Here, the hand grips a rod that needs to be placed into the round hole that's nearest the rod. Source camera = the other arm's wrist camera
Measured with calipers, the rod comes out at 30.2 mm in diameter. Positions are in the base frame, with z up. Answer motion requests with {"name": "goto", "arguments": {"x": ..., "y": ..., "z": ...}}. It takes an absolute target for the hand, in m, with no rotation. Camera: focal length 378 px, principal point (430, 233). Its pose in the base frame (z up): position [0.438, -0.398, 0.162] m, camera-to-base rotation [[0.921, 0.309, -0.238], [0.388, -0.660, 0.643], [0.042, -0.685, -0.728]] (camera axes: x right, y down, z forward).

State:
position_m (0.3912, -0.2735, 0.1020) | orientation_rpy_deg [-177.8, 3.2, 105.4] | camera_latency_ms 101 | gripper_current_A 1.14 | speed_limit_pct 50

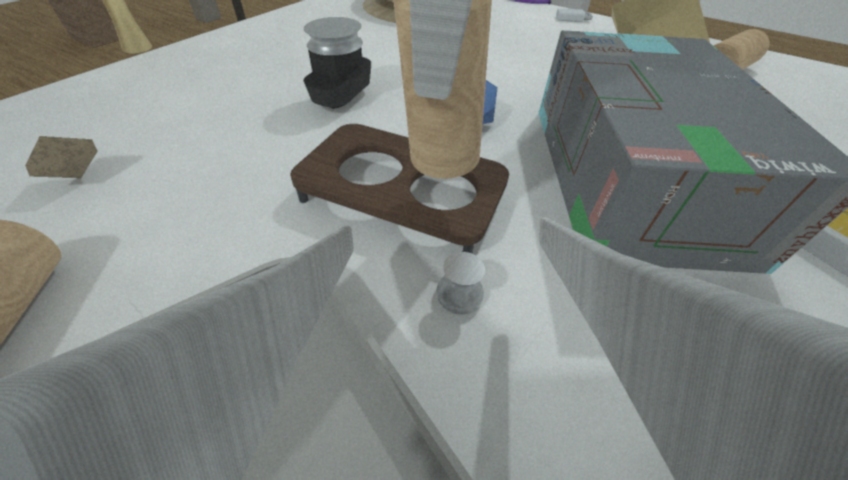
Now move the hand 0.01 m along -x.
{"name": "goto", "arguments": {"x": 0.3812, "y": -0.2735, "z": 0.1020}}
